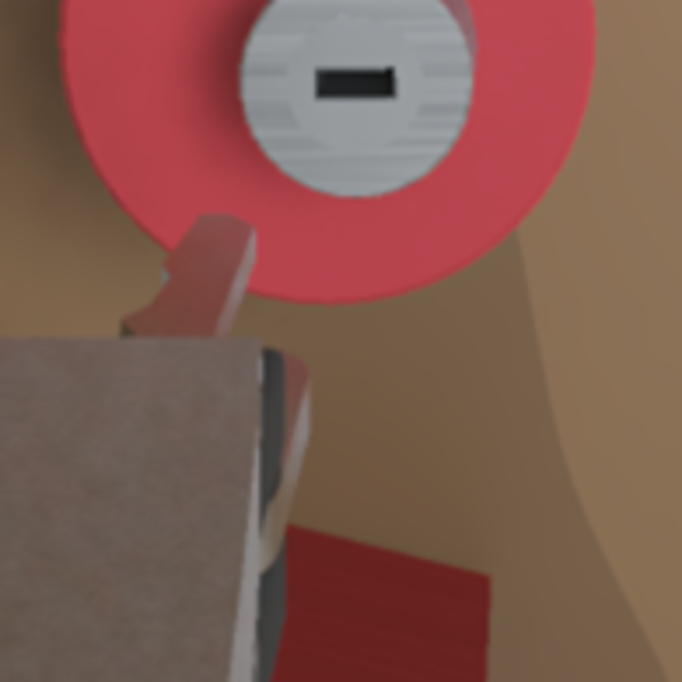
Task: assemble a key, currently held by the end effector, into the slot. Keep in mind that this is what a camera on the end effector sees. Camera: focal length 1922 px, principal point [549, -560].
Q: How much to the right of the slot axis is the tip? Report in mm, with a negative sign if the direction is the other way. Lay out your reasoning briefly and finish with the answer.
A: Tip at [213, 229], slot at [355, 83]
Gap along the axis ≈ 34.5 mm
Pushed straight in, it lands at [274, 86]
Its miss has a component of 74.8 px to the left
Scale that way ≈ 10.09 px/mm
Offset = 74.8 / 10.09 = 7.4 mm
Final answer: -7.4
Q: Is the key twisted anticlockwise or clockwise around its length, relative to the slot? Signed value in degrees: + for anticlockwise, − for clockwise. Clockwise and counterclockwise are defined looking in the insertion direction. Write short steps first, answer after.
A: Across its tip, its midline runs from [199, 229] to [228, 229]
Matched to the slot, that would run from [199, 229] to [228, 228]
So it's rolled about 1° clockwise
Final answer: -1
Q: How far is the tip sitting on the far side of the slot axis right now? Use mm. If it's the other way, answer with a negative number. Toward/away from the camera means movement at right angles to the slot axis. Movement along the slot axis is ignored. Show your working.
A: Tip at [213, 229], slot at [355, 83]
Gap along the axis ≈ 34.5 mm
Pushed straight in, it lands at [274, 86]
Its miss has a component of 30.0 px further from the camera
Scale that way ≈ 10.09 px/mm
Offset = 30.0 / 10.09 = 3.0 mm
Final answer: 3.0
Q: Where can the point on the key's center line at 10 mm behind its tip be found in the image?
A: [191, 280]
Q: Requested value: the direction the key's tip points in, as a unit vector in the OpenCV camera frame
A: [0.00, 0.02, 1.00]
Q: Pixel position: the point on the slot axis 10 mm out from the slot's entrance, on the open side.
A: [344, 119]
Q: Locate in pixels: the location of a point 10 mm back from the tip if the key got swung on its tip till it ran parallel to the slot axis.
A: [191, 283]
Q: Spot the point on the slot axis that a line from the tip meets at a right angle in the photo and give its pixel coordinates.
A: [312, 225]
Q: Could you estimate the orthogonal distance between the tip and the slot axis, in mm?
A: 8.0
